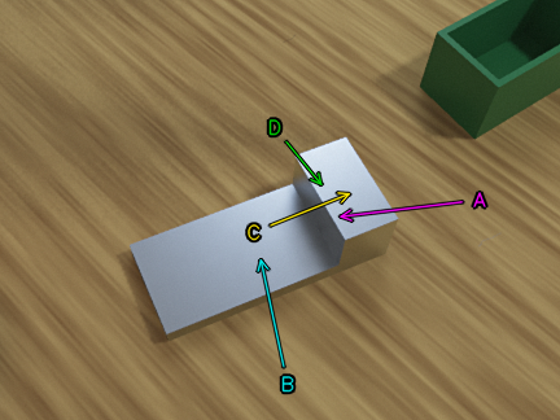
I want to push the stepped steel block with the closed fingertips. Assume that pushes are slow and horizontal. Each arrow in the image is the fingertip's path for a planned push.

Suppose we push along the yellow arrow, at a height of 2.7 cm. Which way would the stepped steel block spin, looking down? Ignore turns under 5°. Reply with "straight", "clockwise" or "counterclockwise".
straight
